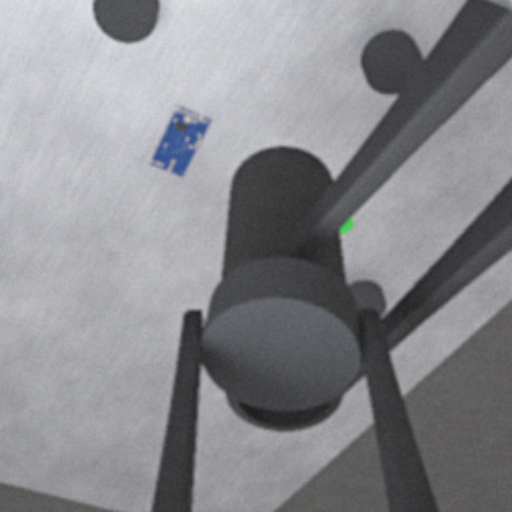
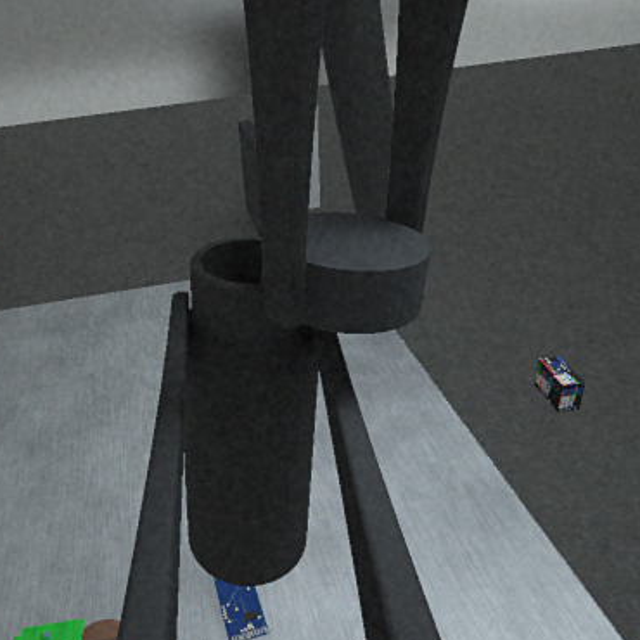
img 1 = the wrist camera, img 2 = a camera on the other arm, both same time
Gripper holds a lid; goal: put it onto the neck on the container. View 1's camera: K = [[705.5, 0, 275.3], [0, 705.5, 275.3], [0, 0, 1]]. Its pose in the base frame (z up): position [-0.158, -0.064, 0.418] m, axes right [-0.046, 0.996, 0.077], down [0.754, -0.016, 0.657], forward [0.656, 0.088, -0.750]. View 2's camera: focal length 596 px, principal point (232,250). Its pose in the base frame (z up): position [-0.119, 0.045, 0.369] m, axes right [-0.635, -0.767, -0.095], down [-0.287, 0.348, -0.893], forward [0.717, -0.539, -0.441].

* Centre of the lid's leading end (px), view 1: (283,315)
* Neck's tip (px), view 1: (284,395)
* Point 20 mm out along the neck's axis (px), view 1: (285,454)
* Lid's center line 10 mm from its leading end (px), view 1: (280,344)
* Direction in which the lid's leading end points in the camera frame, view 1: [0.06, -0.63, 0.77]
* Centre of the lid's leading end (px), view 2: (340,295)
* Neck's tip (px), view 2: (249,259)
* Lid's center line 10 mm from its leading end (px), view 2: (345,256)
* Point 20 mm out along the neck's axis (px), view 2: (250,190)
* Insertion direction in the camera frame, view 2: [0.00, 0.90, 0.43]
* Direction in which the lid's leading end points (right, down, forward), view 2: [-0.03, 0.93, 0.38]
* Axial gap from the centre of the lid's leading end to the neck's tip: 1.6 mm
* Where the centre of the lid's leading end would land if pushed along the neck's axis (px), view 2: (340,301)
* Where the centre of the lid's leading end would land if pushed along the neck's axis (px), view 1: (283,311)
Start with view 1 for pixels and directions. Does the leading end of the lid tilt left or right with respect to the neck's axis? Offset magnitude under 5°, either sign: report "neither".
neither
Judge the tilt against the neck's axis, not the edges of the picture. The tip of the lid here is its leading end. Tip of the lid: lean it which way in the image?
Left
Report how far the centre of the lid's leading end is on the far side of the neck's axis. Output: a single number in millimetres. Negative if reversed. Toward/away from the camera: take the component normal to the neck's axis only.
-30.7
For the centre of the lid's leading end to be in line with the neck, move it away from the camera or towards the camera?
Away
